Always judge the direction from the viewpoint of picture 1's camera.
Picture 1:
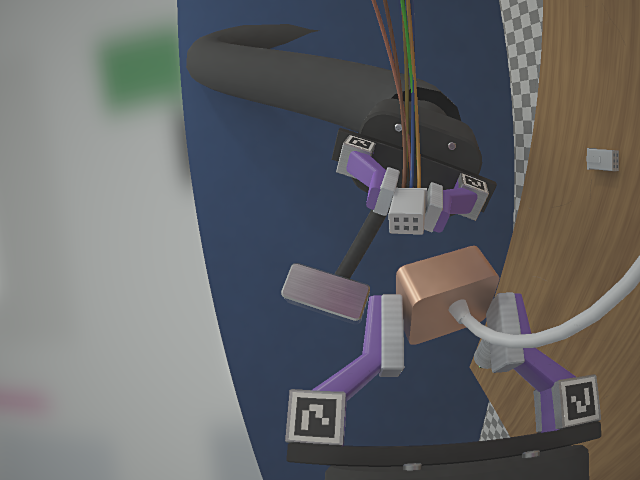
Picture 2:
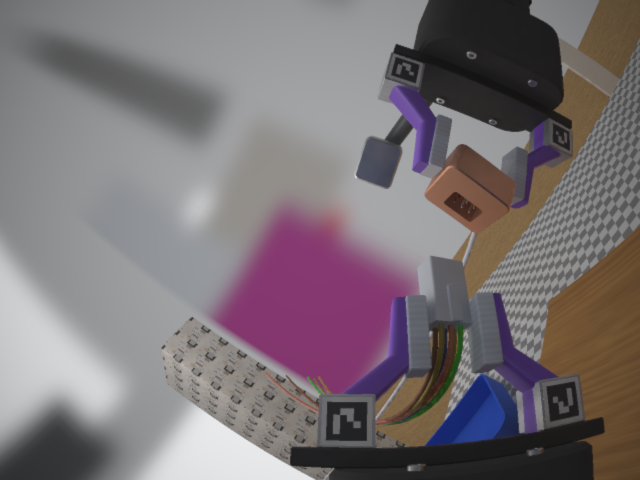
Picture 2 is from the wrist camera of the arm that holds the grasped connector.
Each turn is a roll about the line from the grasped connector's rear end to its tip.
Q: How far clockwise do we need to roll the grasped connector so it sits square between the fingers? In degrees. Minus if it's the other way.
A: 20

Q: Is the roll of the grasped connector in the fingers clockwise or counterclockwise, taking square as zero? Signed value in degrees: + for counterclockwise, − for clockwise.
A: 20
